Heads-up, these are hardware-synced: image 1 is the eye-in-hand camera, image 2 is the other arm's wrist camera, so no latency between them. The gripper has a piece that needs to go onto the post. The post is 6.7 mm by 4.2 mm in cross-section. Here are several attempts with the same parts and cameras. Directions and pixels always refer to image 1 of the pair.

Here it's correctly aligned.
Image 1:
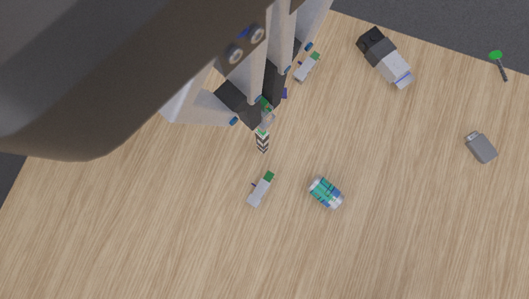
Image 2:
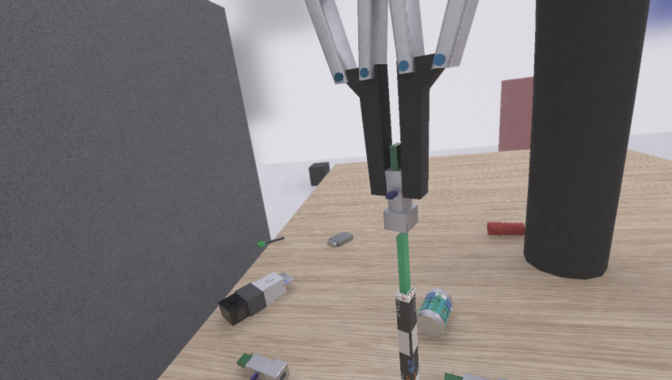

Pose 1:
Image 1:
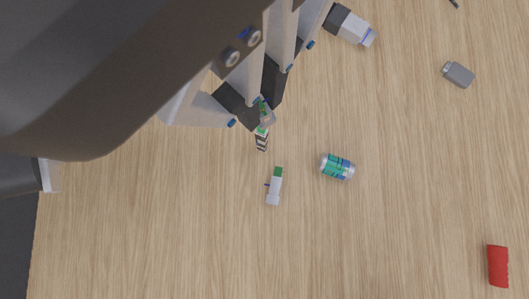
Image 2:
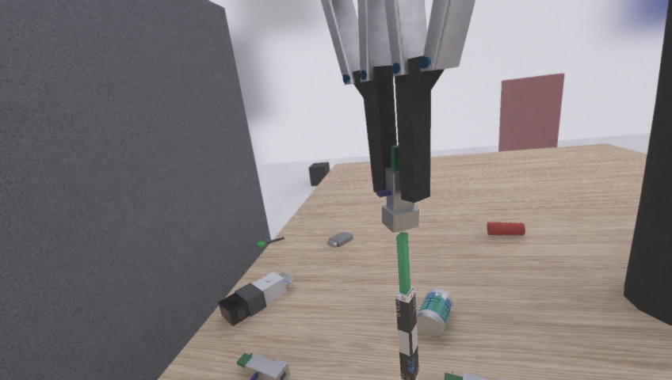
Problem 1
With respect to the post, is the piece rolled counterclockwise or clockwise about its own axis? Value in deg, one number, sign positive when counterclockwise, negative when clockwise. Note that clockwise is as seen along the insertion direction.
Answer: -36.5
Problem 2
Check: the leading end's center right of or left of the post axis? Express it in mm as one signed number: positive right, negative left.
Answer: +2.4
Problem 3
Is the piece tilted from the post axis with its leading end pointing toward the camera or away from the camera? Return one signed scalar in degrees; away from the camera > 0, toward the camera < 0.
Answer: +3.8
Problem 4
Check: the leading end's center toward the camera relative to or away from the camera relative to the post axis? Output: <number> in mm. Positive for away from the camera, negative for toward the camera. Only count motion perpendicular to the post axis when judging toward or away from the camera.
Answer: +0.9
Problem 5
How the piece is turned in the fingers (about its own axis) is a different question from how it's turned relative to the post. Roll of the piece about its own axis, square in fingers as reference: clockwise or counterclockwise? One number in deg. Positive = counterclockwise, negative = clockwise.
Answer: -16.0
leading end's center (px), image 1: (264, 117)
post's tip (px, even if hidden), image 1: (260, 119)
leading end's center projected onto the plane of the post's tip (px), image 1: (264, 118)
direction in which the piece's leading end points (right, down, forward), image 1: [0.07, 0.09, 0.99]
